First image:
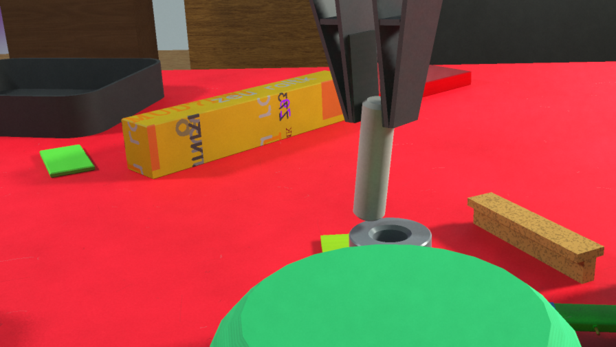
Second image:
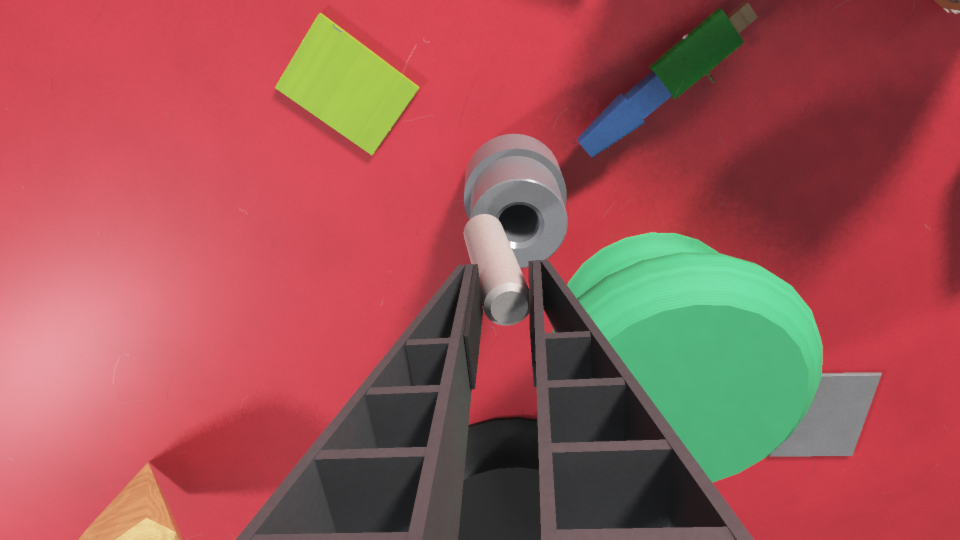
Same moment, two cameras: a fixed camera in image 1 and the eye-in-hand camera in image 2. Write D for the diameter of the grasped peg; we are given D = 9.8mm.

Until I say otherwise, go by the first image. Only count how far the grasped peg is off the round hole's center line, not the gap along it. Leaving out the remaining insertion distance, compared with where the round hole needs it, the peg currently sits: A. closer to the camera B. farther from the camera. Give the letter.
B

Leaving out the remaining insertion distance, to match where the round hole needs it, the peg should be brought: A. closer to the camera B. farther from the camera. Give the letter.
A

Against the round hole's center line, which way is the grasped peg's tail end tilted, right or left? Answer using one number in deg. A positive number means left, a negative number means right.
-5.8

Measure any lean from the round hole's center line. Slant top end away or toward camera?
away

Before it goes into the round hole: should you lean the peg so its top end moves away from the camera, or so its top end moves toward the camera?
away

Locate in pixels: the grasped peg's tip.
(368, 215)

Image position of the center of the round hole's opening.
(390, 233)

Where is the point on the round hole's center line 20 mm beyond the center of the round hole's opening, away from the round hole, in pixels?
(389, 170)

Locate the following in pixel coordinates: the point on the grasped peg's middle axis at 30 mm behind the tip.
(377, 124)

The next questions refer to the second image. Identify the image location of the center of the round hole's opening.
(518, 225)

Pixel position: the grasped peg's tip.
(482, 230)

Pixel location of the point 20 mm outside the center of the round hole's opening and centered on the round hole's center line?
(523, 261)

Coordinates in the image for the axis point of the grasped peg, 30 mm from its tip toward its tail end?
(502, 289)

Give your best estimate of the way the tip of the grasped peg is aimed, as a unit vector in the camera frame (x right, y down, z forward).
[-0.14, -0.46, 0.88]

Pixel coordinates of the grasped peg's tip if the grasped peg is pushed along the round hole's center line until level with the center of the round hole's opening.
(482, 225)

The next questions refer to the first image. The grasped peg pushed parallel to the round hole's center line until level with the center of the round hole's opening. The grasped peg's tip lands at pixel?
(368, 224)

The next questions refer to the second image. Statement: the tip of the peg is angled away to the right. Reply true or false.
false

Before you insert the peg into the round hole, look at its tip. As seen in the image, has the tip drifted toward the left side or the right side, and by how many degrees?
The left side, 7.9 degrees
